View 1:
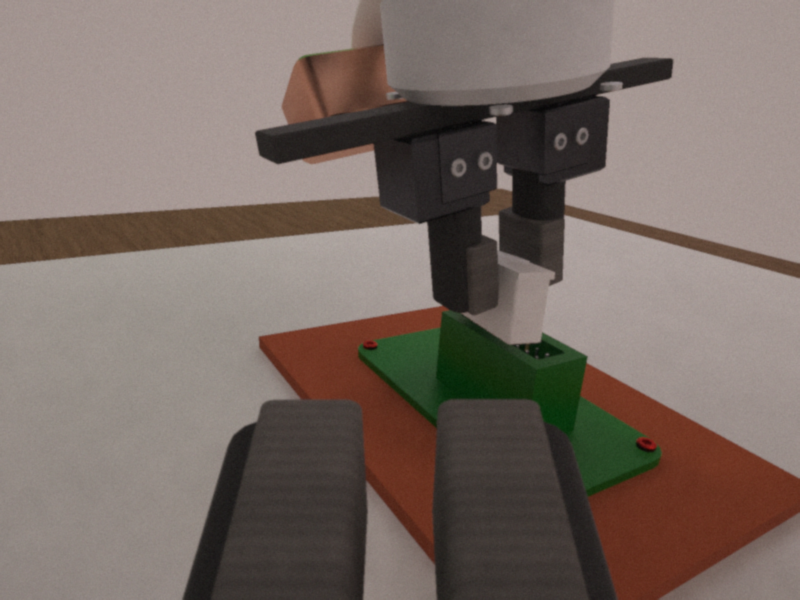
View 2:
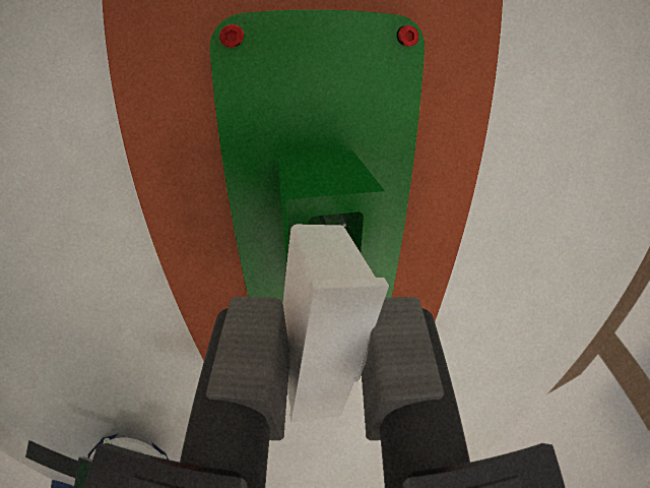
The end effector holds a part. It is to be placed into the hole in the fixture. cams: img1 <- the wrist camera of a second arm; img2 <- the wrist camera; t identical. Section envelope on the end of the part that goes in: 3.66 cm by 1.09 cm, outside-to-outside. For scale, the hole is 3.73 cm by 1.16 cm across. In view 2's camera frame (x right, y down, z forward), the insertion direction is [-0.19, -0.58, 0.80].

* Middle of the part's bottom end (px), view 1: (492, 323)
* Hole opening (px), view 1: (509, 332)
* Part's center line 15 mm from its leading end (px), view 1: (498, 275)
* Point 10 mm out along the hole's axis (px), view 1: (513, 302)
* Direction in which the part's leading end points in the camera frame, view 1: [-0.08, 0.96, 0.27]
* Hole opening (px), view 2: (335, 281)
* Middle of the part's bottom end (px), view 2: (307, 296)
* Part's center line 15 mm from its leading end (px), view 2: (323, 347)
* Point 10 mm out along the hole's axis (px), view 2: (344, 312)
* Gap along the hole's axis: 0.4 cm
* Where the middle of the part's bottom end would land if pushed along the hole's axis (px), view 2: (304, 284)
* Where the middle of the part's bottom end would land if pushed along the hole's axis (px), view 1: (490, 335)
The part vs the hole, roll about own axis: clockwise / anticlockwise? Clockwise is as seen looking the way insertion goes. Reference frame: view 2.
Clockwise
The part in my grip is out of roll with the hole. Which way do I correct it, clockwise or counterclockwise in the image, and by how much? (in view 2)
Counterclockwise, by 10°.
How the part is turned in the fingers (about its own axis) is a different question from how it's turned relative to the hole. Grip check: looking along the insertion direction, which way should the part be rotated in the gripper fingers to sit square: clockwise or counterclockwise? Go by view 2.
Counterclockwise
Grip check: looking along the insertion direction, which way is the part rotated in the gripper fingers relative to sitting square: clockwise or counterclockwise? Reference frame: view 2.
Clockwise
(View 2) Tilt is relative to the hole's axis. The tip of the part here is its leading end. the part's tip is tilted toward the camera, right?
no
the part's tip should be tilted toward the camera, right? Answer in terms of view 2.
yes
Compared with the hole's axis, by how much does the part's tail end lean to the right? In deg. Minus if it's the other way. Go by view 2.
+4
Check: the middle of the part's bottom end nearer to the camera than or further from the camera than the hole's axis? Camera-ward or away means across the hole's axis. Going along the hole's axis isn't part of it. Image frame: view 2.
Nearer
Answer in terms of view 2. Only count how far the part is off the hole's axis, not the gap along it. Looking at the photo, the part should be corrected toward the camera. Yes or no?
No
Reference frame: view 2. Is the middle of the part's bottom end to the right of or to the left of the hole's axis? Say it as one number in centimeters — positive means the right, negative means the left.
-0.7
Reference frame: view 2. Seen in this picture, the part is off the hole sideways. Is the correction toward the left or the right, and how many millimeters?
Toward the right, 7 mm
